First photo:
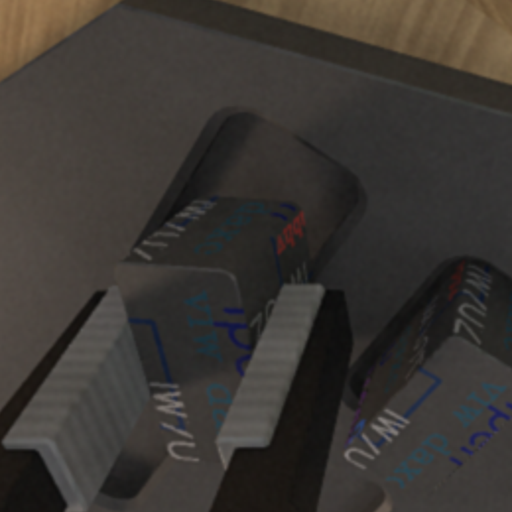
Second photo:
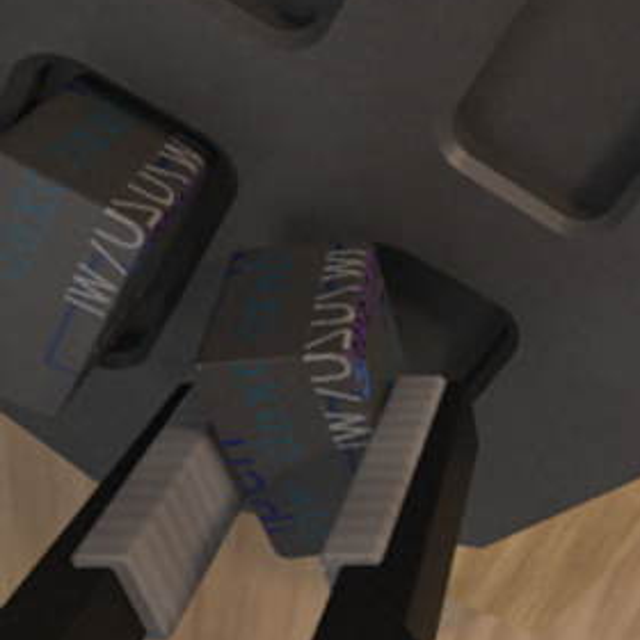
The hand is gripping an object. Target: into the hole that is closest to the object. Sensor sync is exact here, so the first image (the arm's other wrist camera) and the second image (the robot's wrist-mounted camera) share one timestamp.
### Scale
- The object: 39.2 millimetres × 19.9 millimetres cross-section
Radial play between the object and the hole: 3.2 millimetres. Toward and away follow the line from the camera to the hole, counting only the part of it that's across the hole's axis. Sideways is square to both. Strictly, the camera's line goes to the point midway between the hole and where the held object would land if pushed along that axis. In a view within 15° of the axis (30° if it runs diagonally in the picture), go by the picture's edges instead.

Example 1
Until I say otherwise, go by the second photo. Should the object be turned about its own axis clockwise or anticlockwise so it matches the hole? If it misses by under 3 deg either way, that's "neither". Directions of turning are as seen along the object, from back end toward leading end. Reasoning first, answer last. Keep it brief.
Across its leading end, its midline runs from (269, 352) to (400, 341)
Matched to the hole, that would run from (271, 320) to (394, 371)
So it's rolled about 39° anticlockwise
Answer: clockwise
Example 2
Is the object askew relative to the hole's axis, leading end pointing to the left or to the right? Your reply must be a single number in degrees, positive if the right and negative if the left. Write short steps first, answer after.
Leading end at (335, 347)
20 mm back along its center line: (316, 437)
If it were straight, that would be at (298, 429)
The difference has a component of 19.8 px to the right
At about 7.55 px/mm, that's 19.8 / 7.55 = 2.6 mm
Its back end leans asin(2.6 / 20) = 7° that way, so its leading end points to the left
Answer: -7
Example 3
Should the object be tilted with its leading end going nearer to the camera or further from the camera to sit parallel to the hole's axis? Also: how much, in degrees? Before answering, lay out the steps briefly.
If it were straight, the object would be seen about 40° from end-on
It's seen about 41° from end-on
Its back end leans 41 - 40 = 1° further from the camera, so its leading end points nearer to the camera
Answer: further, 1 deg
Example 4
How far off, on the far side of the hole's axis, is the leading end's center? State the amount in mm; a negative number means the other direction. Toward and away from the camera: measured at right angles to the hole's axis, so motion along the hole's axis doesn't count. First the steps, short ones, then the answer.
The second photo: leading end at (335, 347), hole at (379, 379)
The first photo: leading end at (266, 293), hole at (242, 237)
Let g be the gap along the axis, d the offset away from the second photo's camera, and s the offset to the right in the second photo
s ≈ -8.0 mm
In the second photo it looks -2.6 mm out along the axis: 0.65 g + 0.76 d + 0.03 s = -2.6
In the first photo it looks 6.8 mm out along the axis: 0.61 g - 0.78 d + 0.12 s = 6.8
Solving: g = 4.2 mm, d = -6.7 mm
Answer: -6.7
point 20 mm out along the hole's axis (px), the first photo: (202, 299)
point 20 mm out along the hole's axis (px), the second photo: (349, 459)
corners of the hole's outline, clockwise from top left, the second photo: (368, 241), (519, 327), (387, 491), (246, 427)
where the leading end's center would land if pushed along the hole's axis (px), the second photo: (342, 331)
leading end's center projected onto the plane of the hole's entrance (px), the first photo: (273, 280)
